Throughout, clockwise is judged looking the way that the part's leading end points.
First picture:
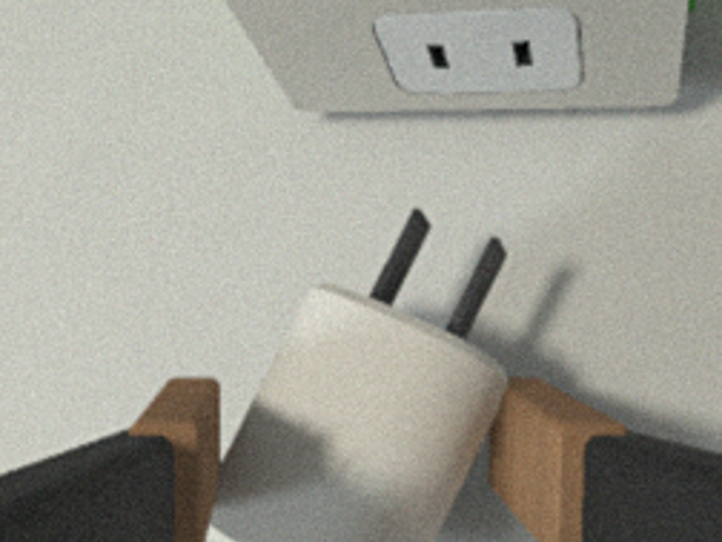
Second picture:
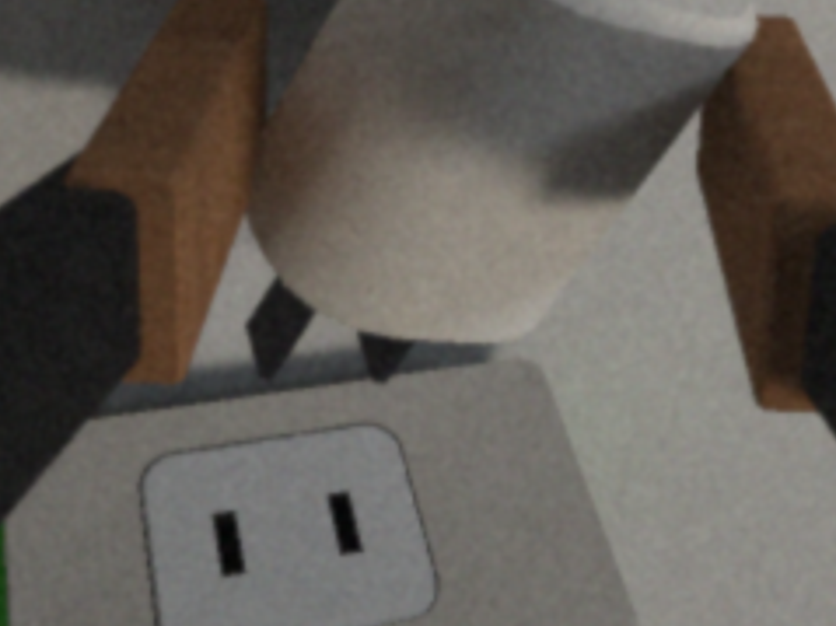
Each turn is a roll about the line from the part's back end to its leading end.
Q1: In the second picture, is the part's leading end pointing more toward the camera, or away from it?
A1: away
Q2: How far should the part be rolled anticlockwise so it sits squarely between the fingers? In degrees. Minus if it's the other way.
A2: -24
